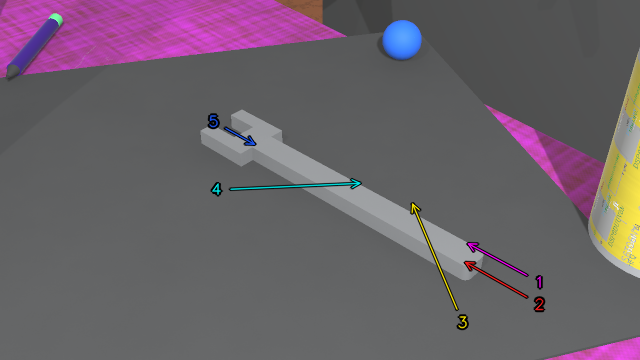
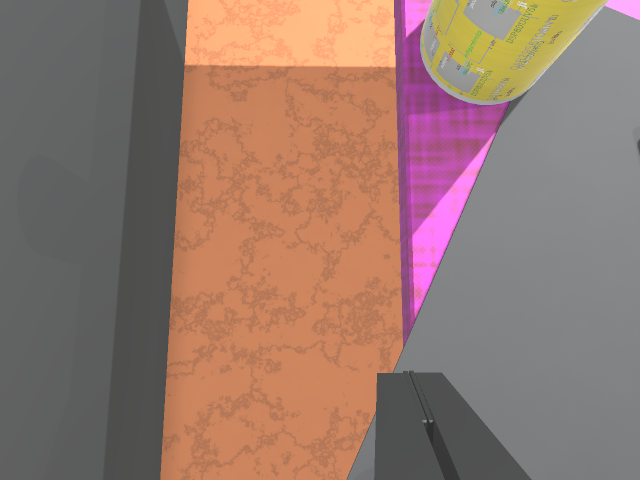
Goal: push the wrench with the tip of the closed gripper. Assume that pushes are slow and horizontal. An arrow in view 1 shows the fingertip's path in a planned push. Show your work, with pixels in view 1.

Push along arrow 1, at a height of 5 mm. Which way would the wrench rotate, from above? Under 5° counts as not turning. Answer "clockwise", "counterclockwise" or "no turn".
Center of mass: (322, 181)
Path: (527, 275) to (468, 243)
Looking along the push, its line passes 12 mm right of the center of mass.
The fingertip meets that side 64° from head-on, so it slides along it, and the force ends up near the center of mass.
Answer: no turn
